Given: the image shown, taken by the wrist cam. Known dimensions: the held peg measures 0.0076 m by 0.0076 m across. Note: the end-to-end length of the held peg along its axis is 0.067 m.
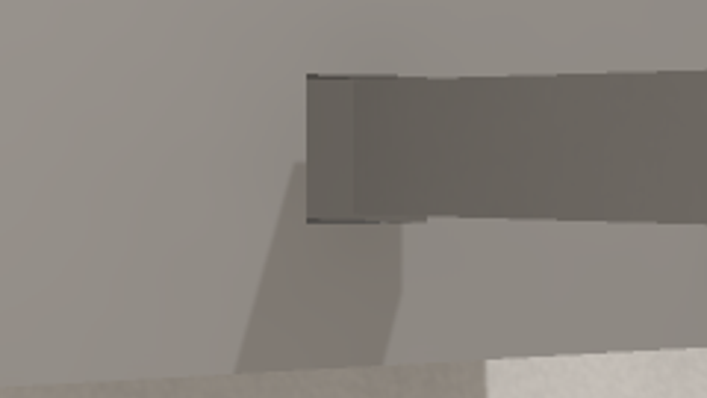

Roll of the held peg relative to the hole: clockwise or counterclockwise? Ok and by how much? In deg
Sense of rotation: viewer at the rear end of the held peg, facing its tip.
0°
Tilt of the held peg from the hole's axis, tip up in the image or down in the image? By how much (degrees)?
0°
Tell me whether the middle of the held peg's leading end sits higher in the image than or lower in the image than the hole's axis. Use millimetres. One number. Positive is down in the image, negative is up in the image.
-0.1
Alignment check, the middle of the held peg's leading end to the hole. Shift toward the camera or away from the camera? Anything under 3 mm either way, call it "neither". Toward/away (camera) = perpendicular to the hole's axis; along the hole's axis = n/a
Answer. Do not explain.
neither
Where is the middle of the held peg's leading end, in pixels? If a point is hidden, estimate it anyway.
[407, 147]
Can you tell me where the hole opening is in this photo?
[368, 149]
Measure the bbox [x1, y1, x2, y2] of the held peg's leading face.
[354, 80, 460, 214]
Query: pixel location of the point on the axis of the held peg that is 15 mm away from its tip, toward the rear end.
[573, 147]
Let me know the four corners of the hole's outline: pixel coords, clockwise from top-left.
[306, 74], [427, 76], [427, 222], [306, 224]
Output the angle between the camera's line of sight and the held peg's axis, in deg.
36
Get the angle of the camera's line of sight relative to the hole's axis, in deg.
36
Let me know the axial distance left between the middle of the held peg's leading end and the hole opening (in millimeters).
3.6
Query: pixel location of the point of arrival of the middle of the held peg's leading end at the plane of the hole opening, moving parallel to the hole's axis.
[371, 147]
